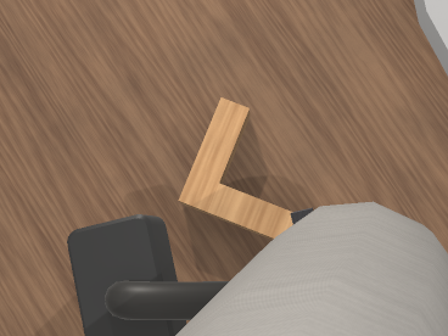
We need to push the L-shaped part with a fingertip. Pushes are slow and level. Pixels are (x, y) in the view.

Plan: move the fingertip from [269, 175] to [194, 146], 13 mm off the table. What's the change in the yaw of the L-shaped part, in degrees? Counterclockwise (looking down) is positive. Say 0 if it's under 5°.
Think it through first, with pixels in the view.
In the view, it goes mostly left.
The center of mass is at [236, 185].
The push's line passes above the center of mass.
Pushing left, above the center of mass, turns it counterclockwise.
Answer: 27
